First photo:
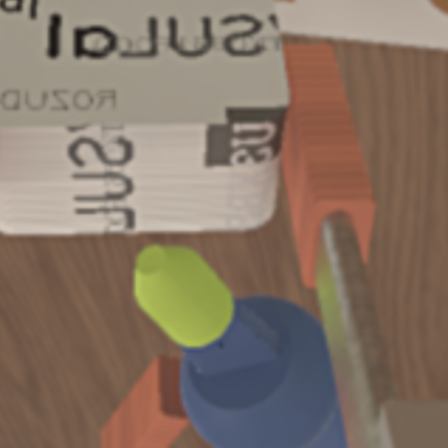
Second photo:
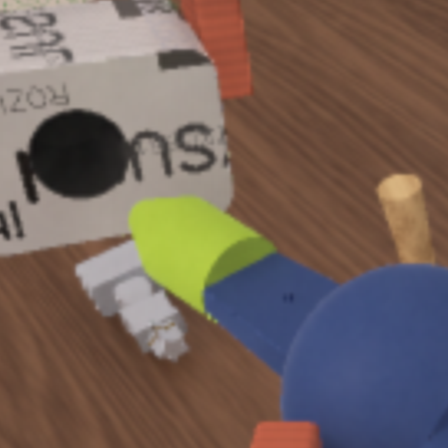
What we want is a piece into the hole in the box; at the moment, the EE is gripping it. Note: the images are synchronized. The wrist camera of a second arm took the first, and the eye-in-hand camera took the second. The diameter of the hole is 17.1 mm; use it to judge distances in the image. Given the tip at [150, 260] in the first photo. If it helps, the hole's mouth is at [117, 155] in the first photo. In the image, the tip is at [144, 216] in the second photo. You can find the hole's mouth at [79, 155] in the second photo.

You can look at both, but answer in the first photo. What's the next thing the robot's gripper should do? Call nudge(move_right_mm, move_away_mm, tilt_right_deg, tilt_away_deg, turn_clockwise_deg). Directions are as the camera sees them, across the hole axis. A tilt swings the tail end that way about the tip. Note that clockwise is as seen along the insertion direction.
nudge(-6.0, 2.1, -25, -5, 0)

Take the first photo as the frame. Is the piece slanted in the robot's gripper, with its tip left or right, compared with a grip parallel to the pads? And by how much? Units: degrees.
49° left

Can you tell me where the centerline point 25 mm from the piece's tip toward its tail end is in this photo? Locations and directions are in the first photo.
[199, 312]

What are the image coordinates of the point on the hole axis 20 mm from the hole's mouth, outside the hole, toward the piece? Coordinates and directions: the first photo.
[119, 222]

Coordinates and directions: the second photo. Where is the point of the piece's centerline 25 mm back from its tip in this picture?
[243, 282]

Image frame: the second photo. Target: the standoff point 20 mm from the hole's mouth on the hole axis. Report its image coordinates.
[100, 206]

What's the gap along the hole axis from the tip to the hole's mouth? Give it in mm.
30 mm

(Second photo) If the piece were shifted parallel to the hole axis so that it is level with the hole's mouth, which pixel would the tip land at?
[110, 139]

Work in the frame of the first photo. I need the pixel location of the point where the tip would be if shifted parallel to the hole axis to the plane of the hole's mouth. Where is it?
[151, 163]

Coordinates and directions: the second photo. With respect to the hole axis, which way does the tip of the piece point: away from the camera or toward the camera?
toward

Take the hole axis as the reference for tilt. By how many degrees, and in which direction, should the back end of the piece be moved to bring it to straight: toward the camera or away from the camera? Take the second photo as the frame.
9°, toward the camera
